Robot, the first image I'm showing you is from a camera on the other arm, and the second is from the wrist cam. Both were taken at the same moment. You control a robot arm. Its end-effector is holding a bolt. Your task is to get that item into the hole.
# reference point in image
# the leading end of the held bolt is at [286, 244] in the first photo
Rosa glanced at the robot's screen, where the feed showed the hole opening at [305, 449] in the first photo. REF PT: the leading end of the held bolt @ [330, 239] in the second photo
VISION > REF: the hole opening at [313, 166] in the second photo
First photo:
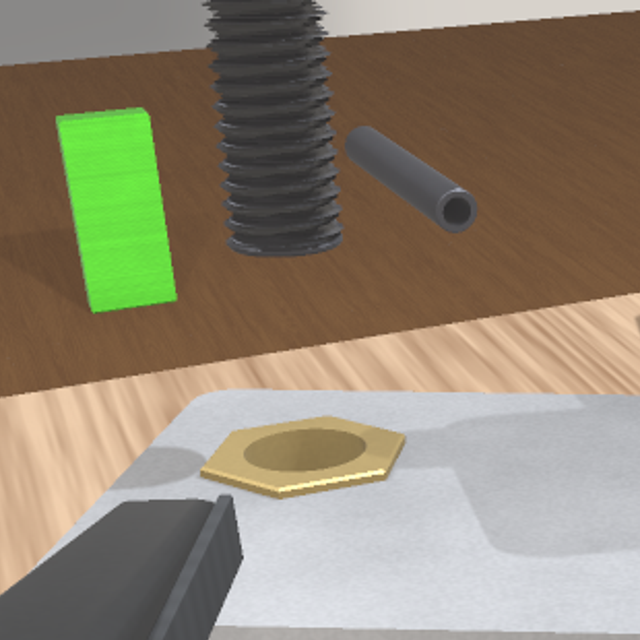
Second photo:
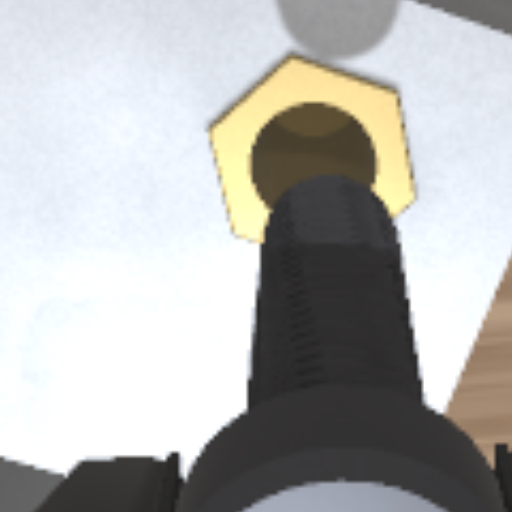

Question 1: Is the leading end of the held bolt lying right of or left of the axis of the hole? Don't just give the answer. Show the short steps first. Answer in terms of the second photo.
Tip at [330, 239], hole at [313, 166]
Gap along the axis ≈ 29.2 mm
Pushed straight in, it lands at [327, 165]
Its miss has a component of 14.1 px right
Scale that way ≈ 7.43 px/mm
Offset = 14.1 / 7.43 = 1.9 mm
Final answer: Right

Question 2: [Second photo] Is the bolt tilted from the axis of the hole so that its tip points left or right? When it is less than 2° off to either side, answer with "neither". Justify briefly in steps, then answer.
Tip at [330, 239]
50 mm back along its center line: [336, 438]
If it were straight, that would be at [336, 438]
The difference has a component of 0.0 px right
At about 11.81 px/mm, that's 0.0 / 11.81 = 0.0 mm
Its rear end leans asin(0.0 / 50) = 0° that way
Final answer: neither
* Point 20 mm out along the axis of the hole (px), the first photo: [293, 313]
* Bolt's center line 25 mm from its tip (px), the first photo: [269, 55]
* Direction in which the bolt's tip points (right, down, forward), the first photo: [0.00, 0.92, 0.38]
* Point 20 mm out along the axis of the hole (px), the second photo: [313, 214]
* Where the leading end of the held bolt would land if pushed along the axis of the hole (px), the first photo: [303, 445]
